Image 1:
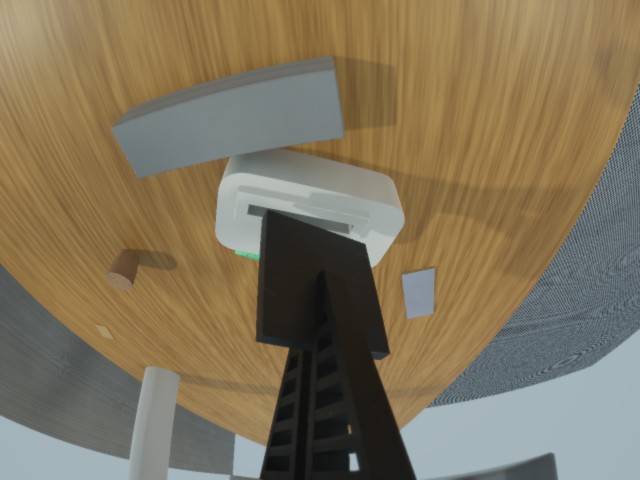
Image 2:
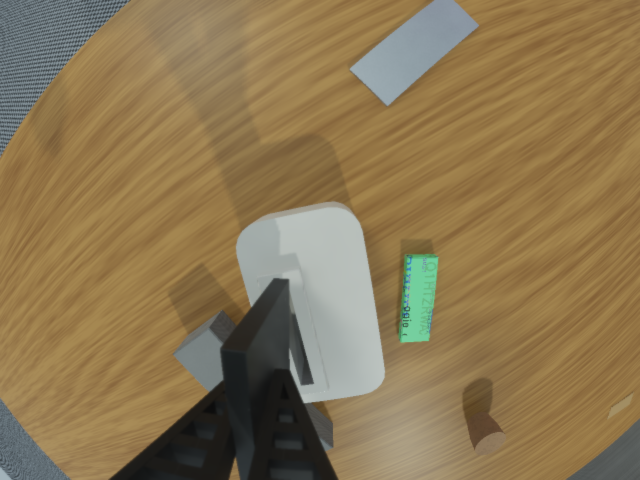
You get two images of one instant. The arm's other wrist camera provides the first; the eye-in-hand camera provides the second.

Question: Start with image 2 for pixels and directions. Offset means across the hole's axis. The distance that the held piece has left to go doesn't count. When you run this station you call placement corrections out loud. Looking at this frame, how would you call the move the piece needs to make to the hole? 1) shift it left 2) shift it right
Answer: 2
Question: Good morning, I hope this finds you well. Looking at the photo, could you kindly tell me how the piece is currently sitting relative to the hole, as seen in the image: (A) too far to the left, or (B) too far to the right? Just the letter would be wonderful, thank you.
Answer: A
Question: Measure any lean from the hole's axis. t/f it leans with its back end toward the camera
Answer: true
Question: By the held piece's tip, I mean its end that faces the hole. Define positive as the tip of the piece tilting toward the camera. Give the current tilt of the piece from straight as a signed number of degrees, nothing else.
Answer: -2
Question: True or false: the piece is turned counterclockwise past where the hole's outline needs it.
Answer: False
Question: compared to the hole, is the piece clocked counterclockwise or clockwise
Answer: clockwise
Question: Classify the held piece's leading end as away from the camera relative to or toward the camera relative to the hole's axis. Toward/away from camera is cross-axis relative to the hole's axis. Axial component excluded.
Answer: Toward
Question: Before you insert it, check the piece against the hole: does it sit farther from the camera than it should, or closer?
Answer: Closer
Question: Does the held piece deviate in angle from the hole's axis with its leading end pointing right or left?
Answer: Right
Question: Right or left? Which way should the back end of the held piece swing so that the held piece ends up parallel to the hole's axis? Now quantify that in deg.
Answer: 3° right
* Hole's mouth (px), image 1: (301, 219)
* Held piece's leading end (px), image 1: (316, 231)
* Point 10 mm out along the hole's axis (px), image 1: (300, 235)
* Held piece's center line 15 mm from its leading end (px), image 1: (319, 258)
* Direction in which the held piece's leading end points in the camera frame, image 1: [-0.08, -0.72, 0.69]
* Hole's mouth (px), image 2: (294, 339)
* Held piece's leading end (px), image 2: (282, 337)
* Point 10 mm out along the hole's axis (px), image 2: (292, 352)
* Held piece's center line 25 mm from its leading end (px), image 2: (268, 372)
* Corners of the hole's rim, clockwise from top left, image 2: (273, 287), (288, 285), (314, 384), (300, 385)
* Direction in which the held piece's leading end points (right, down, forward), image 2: [0.07, -0.16, 0.98]
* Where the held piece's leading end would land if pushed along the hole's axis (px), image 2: (284, 327)
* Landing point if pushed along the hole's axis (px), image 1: (316, 218)
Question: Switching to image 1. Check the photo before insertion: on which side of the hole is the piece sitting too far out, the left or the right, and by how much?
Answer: The right, 7 mm
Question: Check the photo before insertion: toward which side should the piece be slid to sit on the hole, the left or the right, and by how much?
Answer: The left, 7 mm
